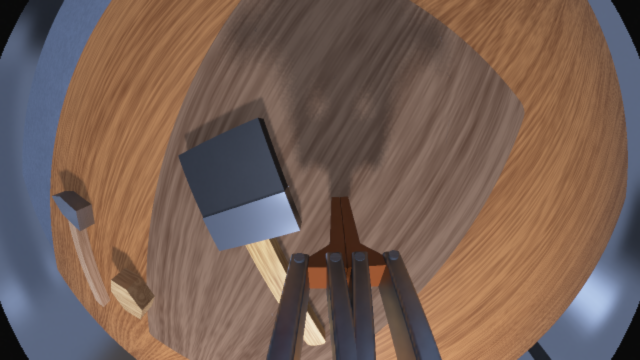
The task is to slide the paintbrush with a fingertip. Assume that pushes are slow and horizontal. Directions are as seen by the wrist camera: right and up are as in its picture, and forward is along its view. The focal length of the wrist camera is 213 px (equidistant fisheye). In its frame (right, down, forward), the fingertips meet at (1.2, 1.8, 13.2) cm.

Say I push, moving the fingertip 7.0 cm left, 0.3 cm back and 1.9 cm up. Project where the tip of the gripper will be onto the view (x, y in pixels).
(229, 178)

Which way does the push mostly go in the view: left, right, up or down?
left

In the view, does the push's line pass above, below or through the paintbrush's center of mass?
Above it

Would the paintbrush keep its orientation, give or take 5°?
No.
